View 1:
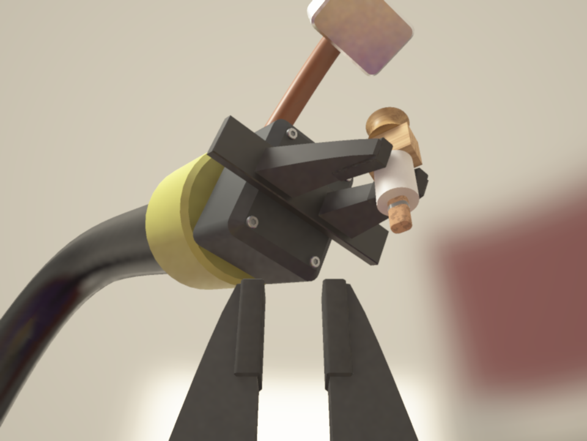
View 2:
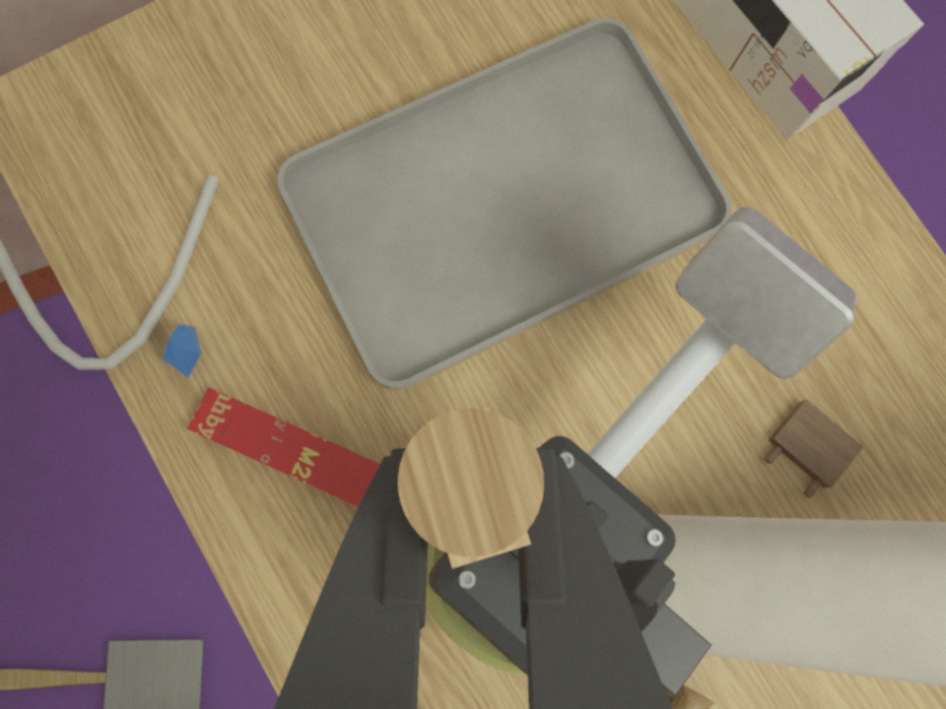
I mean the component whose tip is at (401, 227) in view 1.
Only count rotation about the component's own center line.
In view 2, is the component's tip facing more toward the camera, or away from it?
away
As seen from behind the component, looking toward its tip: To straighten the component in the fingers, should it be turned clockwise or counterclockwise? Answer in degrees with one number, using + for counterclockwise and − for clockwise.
-17
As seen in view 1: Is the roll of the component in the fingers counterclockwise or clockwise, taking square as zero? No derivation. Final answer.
clockwise
